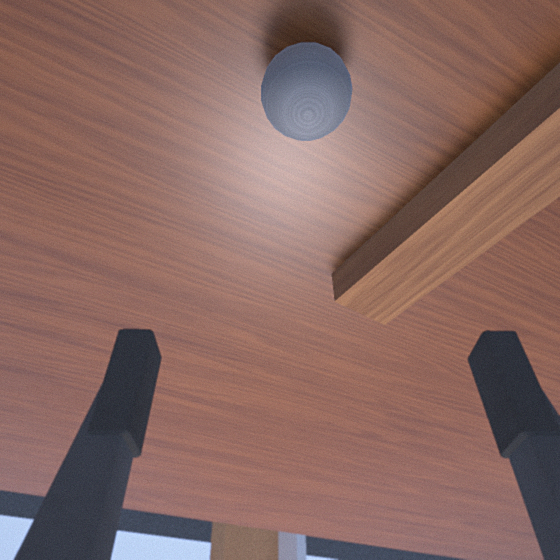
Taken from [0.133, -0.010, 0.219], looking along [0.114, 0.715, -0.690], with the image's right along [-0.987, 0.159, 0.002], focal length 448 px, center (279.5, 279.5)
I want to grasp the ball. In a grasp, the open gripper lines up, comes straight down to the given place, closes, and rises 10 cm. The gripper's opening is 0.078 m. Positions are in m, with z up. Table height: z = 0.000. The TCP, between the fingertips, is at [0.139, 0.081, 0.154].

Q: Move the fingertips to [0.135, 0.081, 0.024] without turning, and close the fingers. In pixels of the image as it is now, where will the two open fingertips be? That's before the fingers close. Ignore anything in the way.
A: [220, 103] and [394, 105]

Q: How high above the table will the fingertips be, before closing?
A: 0.024 m

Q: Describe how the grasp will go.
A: It's held firmly, and lifts cleanly.
